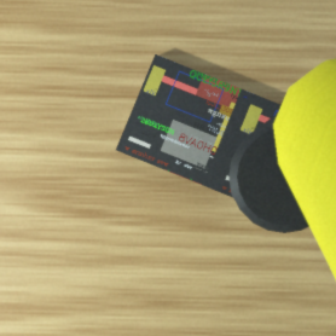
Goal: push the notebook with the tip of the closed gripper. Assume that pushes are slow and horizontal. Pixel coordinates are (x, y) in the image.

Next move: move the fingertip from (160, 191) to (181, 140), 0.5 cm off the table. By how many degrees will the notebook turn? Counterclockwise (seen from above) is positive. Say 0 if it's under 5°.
-15
